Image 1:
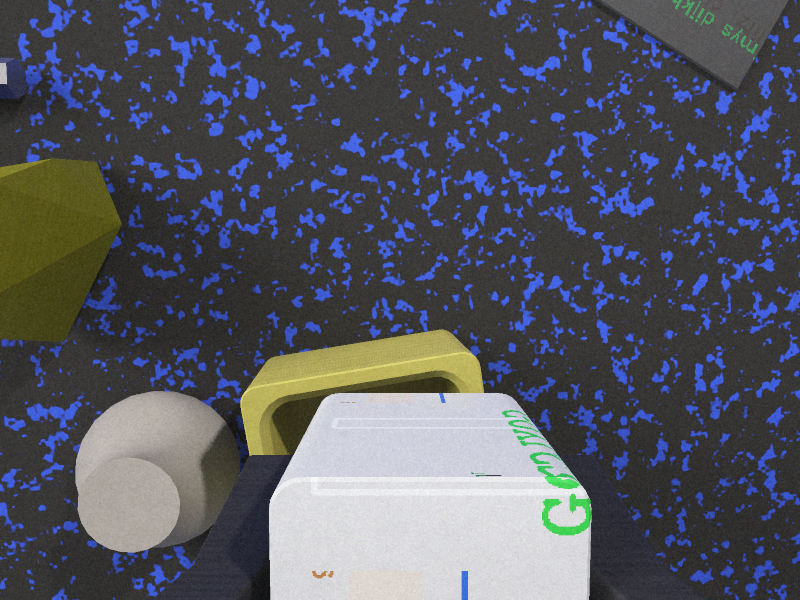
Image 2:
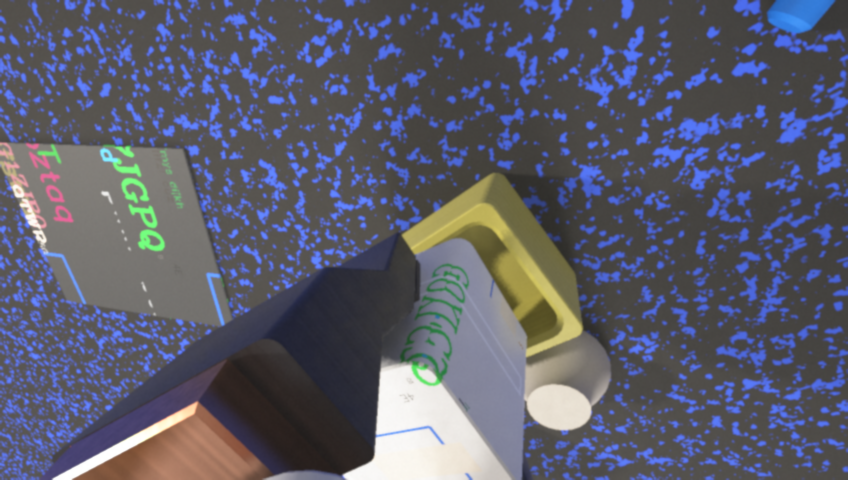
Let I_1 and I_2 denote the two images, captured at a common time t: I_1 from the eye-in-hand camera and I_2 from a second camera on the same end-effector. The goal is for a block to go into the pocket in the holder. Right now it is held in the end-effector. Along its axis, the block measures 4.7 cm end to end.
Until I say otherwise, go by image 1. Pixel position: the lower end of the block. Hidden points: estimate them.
(418, 490)
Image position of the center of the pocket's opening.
(377, 484)
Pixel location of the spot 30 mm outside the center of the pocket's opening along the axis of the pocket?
(384, 551)
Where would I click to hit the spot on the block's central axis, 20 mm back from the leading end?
(422, 535)
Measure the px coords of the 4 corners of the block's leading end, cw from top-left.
(320, 394), (517, 394), (514, 584), (322, 584)
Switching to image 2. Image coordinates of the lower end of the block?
(439, 310)
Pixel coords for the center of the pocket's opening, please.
(469, 305)
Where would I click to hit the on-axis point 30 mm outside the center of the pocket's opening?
(451, 364)
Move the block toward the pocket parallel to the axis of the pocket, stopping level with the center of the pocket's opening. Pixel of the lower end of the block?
(448, 289)
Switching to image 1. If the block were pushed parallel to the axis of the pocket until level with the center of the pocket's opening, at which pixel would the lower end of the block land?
(412, 467)
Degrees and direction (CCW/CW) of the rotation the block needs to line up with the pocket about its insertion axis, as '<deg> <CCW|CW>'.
9 CCW
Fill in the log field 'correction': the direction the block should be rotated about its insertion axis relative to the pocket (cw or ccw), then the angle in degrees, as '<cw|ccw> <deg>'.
ccw 9
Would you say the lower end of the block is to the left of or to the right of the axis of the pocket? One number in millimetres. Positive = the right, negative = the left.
+8.8
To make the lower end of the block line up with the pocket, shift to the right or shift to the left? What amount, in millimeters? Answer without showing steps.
left, 8.8 mm
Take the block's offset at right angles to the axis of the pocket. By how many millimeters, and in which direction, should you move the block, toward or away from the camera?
2.5 mm away from the camera
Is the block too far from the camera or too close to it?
Too close to the camera, by 2.5 mm.
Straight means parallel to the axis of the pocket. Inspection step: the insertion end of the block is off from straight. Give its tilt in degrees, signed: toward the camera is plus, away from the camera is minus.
-2°
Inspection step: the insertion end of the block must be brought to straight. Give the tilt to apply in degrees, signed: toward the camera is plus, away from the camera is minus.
2°
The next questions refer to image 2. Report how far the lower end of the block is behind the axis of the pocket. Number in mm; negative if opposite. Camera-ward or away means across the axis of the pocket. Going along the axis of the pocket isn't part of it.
-3.2
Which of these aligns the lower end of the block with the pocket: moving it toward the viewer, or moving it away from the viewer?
away
